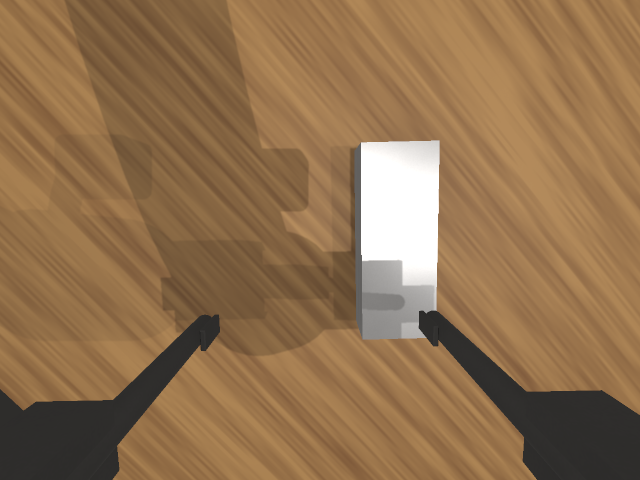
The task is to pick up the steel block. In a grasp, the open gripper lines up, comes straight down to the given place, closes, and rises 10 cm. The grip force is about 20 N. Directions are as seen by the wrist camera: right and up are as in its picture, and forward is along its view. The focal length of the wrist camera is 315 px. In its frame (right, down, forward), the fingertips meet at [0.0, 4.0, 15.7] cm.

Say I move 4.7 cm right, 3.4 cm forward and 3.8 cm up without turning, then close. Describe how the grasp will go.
It's held firmly, and lifts cleanly.

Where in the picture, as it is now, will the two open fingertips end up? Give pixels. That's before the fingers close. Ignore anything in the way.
[314, 246] and [478, 243]

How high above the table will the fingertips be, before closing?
1.7 cm

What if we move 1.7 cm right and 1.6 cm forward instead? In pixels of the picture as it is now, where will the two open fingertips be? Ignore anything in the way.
[260, 315] and [440, 311]

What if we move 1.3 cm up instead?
[219, 297] and [418, 293]

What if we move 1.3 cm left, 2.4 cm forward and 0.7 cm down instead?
[210, 324] and [383, 320]

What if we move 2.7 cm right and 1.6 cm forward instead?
[278, 315] and [458, 312]
